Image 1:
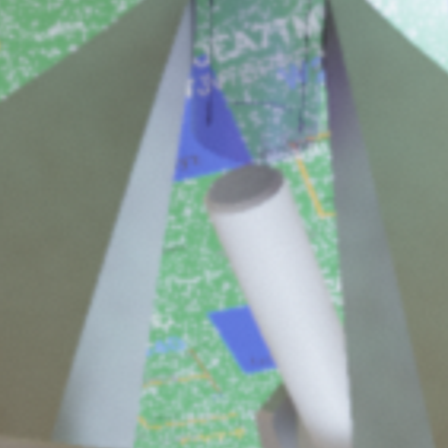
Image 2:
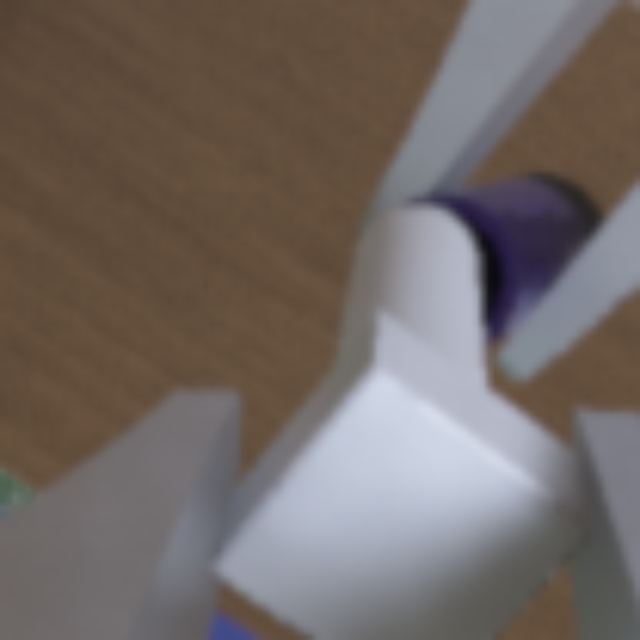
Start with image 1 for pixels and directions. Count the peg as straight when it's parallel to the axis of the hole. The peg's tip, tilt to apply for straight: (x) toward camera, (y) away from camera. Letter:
x

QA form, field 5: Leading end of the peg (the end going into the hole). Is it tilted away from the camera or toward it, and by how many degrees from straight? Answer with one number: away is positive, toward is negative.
4°

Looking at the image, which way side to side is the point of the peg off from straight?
Left

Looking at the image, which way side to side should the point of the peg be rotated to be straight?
Right

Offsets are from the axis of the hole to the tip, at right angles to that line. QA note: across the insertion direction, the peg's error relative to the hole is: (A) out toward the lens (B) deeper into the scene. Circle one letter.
A

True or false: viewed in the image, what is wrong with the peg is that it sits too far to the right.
False

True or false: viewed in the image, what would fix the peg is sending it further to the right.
True
